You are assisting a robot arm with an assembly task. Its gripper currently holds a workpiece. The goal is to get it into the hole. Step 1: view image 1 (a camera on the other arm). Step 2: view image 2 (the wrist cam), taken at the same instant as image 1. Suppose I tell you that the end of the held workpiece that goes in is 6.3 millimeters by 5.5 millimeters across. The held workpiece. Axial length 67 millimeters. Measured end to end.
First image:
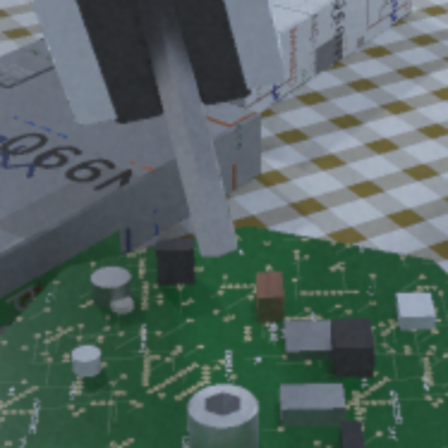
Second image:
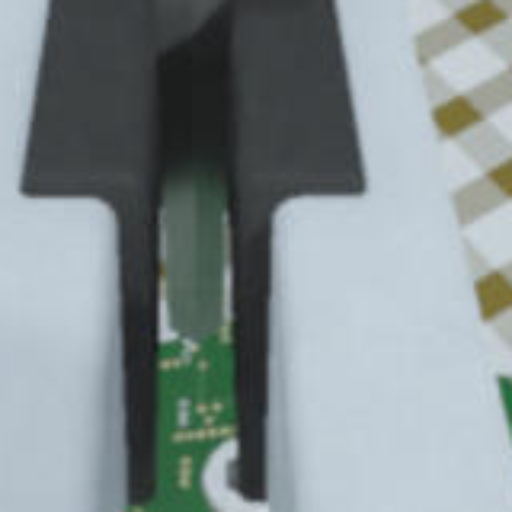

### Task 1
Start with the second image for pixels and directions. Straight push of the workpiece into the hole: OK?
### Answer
Not yet. Tilt the workpiece's rear end 9° to the left and 13° away from the viewer, pivoting on its tip. Then guide it straight in.
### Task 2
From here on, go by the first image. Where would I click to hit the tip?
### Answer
(219, 250)
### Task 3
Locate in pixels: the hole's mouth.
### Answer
(222, 403)
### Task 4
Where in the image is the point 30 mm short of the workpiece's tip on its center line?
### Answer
(171, 60)
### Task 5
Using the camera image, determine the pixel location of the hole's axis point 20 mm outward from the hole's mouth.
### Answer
(220, 299)
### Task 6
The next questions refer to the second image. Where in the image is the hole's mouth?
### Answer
(250, 472)
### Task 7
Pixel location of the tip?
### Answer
(195, 316)
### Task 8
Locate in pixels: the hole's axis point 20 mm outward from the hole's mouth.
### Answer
(213, 368)
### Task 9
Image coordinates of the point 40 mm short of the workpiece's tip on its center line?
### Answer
(193, 66)
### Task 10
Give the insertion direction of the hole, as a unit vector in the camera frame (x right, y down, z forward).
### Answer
[0.16, 0.63, 0.76]
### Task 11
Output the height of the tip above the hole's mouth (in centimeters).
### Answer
2.87 cm
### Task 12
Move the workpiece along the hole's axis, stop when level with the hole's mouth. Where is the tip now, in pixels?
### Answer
(250, 472)
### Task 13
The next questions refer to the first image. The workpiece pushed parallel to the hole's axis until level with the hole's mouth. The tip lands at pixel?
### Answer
(223, 404)
